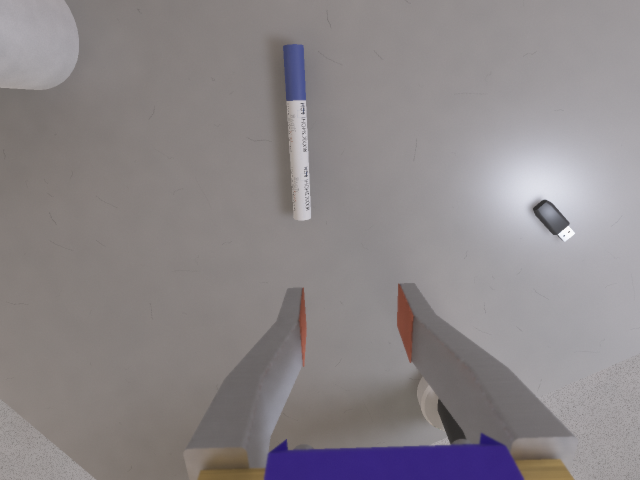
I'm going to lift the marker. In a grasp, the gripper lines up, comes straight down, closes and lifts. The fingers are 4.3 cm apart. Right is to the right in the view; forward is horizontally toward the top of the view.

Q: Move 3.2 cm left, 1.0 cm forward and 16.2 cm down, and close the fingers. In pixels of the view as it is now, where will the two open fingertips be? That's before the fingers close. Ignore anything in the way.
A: (277, 202) and (325, 200)

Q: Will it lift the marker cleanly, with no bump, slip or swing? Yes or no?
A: No

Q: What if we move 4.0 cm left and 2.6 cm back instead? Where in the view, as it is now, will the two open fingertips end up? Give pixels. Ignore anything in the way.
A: (224, 353) and (311, 350)

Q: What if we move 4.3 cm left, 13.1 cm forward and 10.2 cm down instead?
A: (238, 33) and (309, 29)

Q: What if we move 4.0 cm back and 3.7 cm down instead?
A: (308, 335) and (380, 332)

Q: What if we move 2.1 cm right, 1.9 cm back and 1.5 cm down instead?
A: (347, 325) and (429, 322)

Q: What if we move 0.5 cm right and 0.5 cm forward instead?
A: (317, 299) and (410, 295)

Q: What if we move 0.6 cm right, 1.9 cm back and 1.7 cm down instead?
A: (318, 323) and (400, 319)

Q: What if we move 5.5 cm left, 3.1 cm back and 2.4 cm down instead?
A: (209, 334) and (286, 331)

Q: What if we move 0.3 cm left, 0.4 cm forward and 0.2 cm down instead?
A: (299, 299) and (390, 296)
